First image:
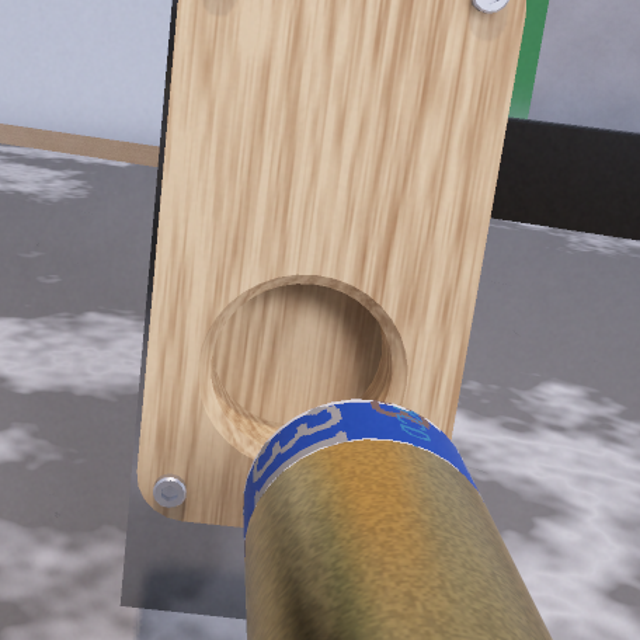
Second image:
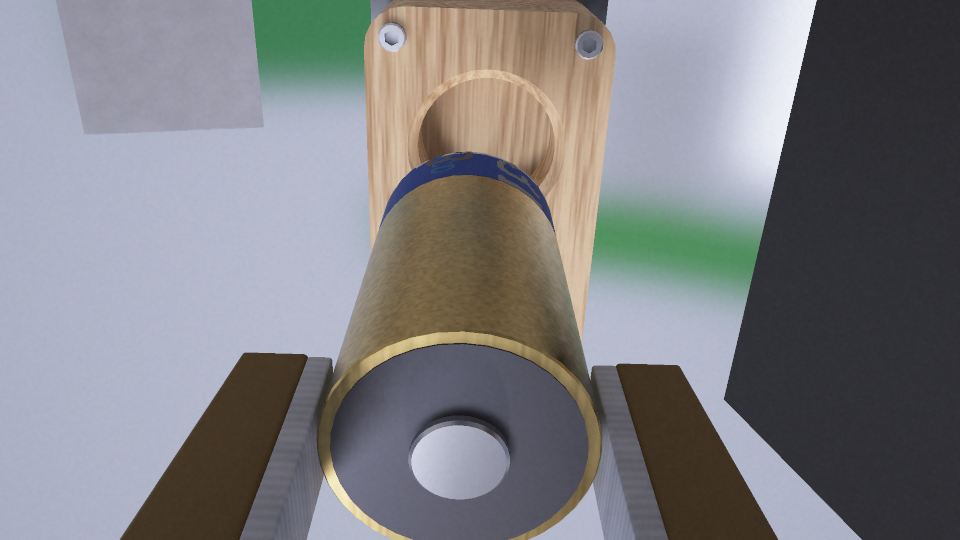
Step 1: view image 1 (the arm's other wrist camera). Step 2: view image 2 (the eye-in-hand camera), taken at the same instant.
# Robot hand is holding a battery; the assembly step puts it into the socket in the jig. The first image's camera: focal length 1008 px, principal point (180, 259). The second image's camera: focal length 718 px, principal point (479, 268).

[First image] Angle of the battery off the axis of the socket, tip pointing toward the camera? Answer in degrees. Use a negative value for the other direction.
0
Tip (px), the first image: (356, 503)
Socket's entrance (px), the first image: (302, 375)
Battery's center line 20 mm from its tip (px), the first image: (382, 606)
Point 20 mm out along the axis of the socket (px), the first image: (312, 429)
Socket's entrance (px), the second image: (486, 149)
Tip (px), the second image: (467, 232)
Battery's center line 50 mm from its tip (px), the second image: (459, 453)
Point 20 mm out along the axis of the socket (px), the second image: (487, 183)
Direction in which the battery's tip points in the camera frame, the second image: [0.00, -0.44, 0.90]
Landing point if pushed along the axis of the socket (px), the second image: (470, 152)
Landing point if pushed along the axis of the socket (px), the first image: (324, 373)
